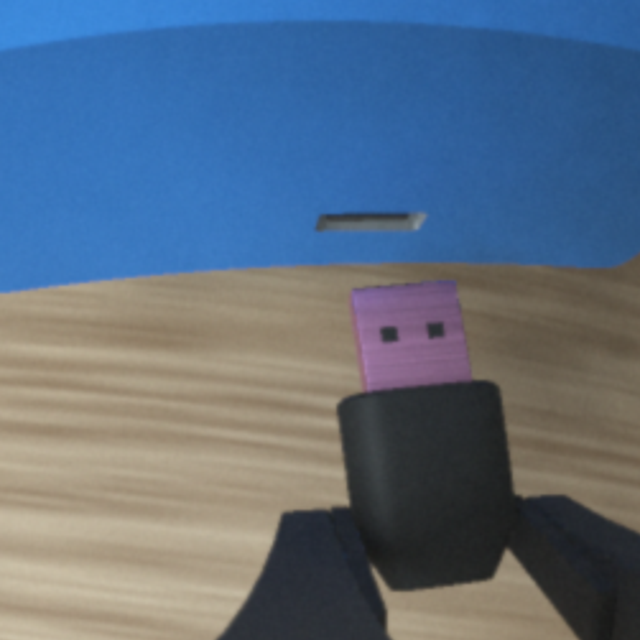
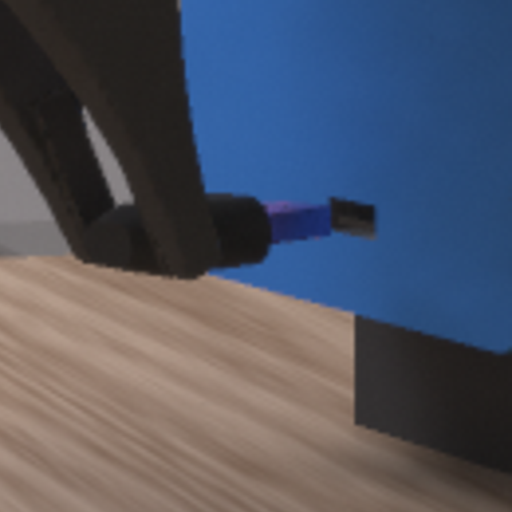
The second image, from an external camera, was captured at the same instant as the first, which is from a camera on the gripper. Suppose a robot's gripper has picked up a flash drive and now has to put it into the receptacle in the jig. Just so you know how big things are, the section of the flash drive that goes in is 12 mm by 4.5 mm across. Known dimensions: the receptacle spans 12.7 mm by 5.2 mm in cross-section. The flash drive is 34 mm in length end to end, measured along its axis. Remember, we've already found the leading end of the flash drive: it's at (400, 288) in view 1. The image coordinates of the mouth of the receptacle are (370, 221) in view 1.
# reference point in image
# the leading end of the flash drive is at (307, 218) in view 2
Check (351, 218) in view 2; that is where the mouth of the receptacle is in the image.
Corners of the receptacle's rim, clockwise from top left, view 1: (319, 214), (428, 213), (417, 230), (314, 231)
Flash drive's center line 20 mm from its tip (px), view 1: (427, 462)
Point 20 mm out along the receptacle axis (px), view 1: (390, 386)
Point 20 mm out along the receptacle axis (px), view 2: (231, 228)
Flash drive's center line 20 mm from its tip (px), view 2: (189, 234)
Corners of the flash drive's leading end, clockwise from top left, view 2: (282, 200), (330, 205), (332, 236), (284, 230)
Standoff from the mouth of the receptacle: 8.8 mm
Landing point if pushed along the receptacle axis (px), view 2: (360, 213)
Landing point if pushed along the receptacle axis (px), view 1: (391, 218)
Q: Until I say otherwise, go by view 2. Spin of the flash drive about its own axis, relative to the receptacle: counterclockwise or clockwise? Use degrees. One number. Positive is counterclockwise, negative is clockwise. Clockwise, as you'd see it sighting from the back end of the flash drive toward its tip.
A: 3
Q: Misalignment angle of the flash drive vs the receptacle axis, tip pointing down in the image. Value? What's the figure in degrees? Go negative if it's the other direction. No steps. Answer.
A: -2
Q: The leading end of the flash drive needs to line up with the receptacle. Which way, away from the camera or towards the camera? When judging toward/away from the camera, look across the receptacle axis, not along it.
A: Away
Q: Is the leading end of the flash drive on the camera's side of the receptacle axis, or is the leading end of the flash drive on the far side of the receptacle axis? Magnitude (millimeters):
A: 2.4 mm to the camera's side
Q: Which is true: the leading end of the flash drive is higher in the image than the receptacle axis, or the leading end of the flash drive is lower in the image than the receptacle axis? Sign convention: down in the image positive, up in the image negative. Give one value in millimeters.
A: -0.5
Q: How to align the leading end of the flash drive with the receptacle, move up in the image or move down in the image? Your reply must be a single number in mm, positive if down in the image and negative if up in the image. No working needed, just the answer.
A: 0.5
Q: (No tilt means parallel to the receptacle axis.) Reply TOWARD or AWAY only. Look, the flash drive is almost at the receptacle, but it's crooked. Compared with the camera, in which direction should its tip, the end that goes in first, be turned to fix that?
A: TOWARD
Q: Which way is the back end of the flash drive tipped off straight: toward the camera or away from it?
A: The back end is tipped toward the camera.
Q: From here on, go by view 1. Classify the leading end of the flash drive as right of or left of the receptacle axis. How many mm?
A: 2.4 mm right
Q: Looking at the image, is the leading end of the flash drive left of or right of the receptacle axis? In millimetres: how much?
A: 2.4 mm right
